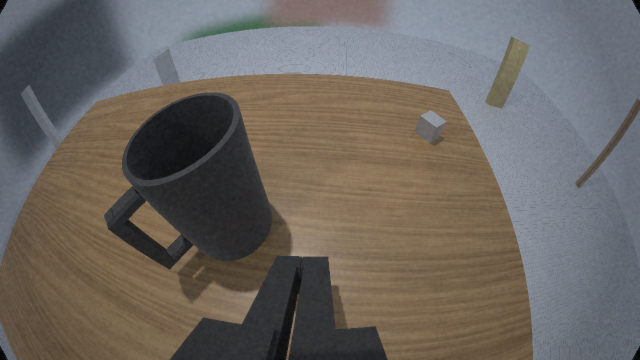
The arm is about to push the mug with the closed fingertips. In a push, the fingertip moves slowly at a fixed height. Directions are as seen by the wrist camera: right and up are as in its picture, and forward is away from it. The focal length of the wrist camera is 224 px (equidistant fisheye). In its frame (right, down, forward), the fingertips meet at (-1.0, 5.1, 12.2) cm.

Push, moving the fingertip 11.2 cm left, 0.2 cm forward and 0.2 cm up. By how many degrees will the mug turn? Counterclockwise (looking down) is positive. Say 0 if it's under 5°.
-26
